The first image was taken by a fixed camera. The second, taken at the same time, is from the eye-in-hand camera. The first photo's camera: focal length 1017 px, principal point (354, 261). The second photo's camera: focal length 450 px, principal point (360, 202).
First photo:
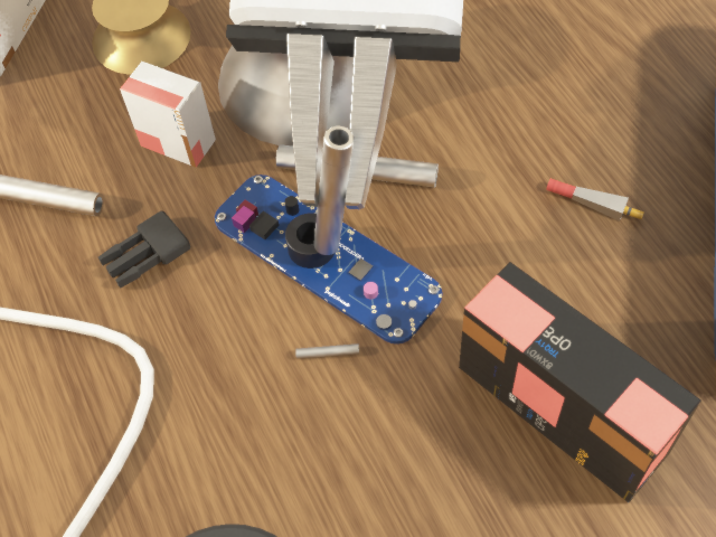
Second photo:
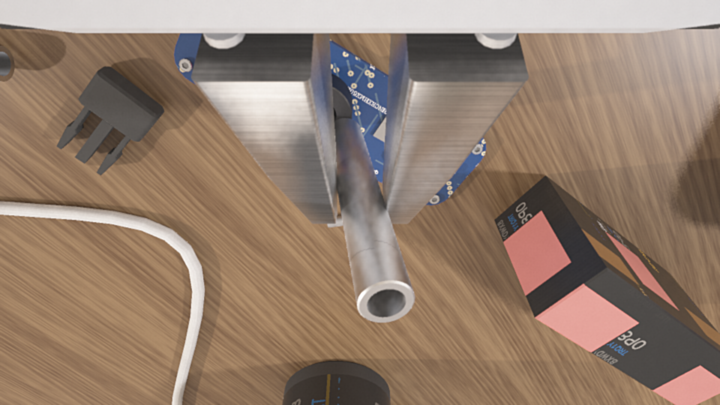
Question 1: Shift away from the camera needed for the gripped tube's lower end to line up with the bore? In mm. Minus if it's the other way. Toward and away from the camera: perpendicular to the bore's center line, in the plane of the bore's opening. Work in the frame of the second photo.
-4.7

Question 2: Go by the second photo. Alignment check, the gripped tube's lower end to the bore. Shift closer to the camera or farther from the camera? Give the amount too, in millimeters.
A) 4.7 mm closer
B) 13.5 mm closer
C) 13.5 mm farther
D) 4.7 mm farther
A

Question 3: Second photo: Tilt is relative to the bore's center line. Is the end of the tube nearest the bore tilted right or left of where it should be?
left

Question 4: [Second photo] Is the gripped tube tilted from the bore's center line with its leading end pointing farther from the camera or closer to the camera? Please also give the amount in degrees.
Farther, 2 degrees

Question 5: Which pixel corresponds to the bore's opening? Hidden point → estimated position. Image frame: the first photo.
(309, 233)

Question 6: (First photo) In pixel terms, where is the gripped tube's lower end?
(326, 244)

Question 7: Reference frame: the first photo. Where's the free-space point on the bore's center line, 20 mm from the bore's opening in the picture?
(305, 209)

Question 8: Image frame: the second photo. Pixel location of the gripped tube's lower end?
(344, 133)

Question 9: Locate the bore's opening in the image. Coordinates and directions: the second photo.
(318, 116)

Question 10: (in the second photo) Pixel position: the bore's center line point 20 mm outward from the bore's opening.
(313, 142)

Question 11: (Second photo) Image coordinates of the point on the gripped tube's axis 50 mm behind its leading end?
(364, 215)

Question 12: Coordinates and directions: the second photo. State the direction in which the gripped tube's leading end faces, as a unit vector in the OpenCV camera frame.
[-0.13, -0.55, 0.82]

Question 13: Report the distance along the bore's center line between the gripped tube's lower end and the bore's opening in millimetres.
0.9 mm

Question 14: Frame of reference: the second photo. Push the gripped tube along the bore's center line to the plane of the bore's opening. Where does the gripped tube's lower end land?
(344, 132)

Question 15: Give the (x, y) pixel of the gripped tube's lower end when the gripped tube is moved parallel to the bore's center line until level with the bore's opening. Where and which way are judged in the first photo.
(326, 245)

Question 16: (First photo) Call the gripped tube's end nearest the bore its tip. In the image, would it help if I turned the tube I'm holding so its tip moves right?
Yes

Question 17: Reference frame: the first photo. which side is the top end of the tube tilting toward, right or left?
right
